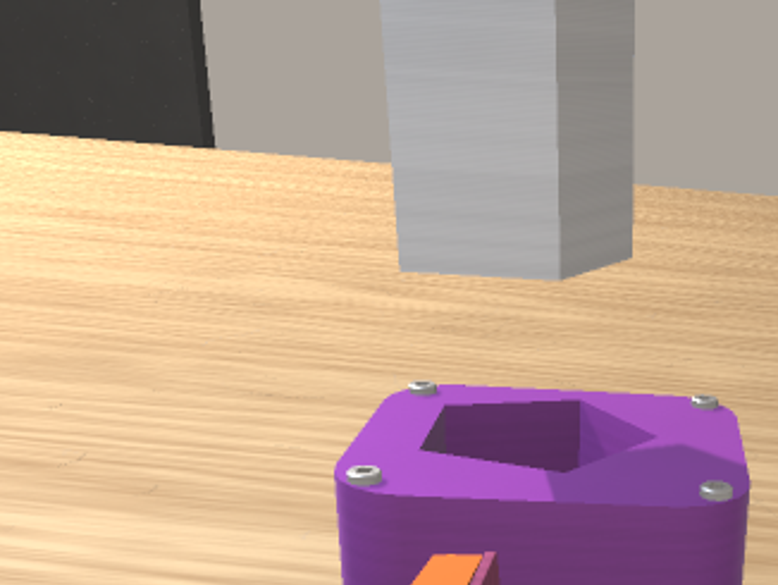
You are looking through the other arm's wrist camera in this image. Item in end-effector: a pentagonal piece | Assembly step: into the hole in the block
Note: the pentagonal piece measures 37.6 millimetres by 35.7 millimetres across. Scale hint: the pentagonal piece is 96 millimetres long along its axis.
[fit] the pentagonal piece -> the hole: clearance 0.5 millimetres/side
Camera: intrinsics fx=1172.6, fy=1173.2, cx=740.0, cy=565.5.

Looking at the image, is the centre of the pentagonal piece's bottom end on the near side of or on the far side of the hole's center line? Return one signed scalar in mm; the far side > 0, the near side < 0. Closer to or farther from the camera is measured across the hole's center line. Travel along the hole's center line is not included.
+2

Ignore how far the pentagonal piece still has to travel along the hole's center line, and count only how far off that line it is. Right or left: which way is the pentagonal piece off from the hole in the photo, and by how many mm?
Left, 4 mm

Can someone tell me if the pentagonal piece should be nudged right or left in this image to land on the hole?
It should be nudged right.

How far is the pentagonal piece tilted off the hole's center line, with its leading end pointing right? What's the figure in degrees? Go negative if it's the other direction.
+1.5

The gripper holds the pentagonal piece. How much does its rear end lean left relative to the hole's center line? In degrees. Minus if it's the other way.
+1.5

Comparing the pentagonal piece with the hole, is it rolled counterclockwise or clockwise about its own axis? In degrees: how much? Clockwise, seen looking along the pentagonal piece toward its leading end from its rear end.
Counterclockwise, 10.7 degrees

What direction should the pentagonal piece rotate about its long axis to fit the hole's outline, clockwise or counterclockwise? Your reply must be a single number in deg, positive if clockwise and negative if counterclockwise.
+10.7
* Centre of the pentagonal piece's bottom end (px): x=506, y=257
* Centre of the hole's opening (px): x=534, y=431
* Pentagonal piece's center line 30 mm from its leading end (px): x=499, y=46
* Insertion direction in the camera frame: [-0.07, 0.91, 0.41]
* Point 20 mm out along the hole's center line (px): x=534, y=309
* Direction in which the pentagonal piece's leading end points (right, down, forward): [-0.04, 0.91, 0.41]
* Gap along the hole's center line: 28 mm
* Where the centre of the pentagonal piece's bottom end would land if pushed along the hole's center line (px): x=508, y=427
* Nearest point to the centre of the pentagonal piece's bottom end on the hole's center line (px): x=534, y=260
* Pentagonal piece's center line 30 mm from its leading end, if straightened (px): x=504, y=47
